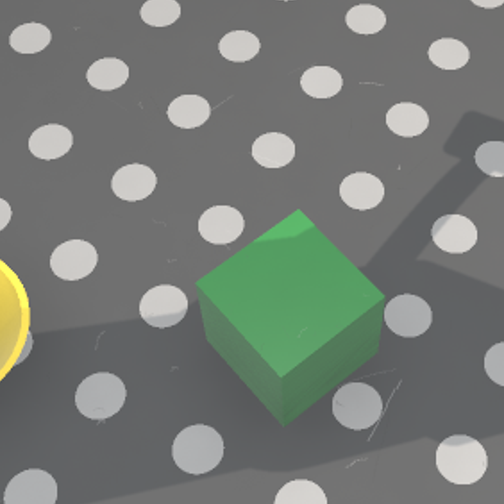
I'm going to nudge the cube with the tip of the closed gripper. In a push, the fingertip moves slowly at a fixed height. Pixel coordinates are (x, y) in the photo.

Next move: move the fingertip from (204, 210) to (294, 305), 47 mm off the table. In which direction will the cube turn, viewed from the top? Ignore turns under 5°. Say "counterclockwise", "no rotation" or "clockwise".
no rotation
